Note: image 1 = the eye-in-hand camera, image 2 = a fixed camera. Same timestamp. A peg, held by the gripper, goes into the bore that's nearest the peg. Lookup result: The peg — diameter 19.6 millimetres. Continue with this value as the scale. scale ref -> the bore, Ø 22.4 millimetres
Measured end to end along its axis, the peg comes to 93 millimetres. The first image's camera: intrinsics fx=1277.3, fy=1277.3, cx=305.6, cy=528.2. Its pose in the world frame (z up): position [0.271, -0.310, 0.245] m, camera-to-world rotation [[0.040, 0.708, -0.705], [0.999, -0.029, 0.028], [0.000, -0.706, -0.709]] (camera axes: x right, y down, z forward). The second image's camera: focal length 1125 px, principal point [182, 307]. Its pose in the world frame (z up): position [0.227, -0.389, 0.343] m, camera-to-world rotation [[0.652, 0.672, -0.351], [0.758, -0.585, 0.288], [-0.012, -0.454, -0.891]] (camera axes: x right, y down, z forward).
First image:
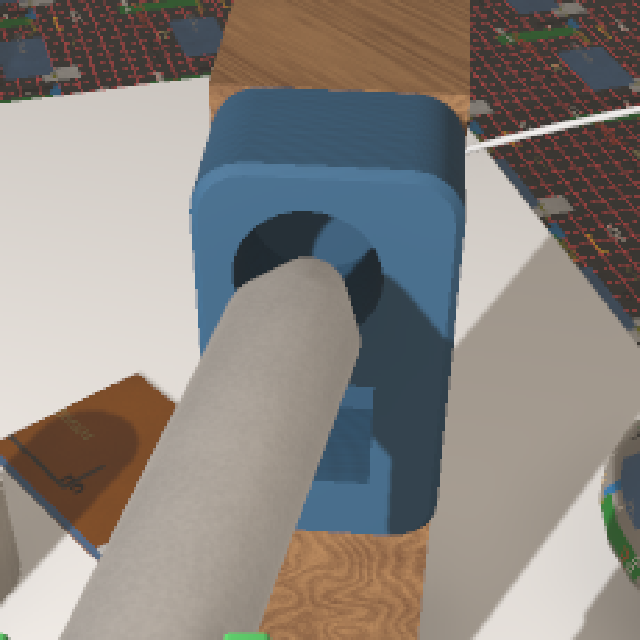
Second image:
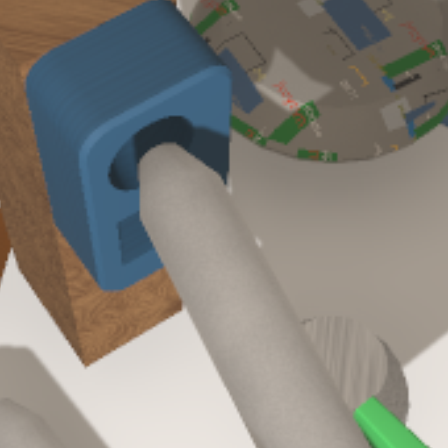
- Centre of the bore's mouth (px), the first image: [307, 278]
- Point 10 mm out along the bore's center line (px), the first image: [301, 318]
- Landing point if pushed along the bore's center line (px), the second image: [154, 152]
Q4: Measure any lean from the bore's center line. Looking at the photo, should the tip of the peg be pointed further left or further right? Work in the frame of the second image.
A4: It should be pointed further left.
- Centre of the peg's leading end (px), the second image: [159, 158]
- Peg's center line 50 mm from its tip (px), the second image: [259, 346]
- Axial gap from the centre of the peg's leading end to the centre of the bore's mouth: 1.9 mm
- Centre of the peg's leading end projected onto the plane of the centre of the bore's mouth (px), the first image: [313, 279]
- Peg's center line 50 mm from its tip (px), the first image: [210, 521]
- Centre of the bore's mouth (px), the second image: [151, 154]
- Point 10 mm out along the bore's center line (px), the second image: [176, 185]
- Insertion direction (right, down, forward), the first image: [0.09, -0.71, 0.70]
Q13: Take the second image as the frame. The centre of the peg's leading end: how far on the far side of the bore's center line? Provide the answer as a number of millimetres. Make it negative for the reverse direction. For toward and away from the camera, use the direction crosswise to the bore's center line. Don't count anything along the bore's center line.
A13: 0.4
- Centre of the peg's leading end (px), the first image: [312, 286]
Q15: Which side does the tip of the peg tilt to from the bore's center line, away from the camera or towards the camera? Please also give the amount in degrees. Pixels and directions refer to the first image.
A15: Towards, 1°
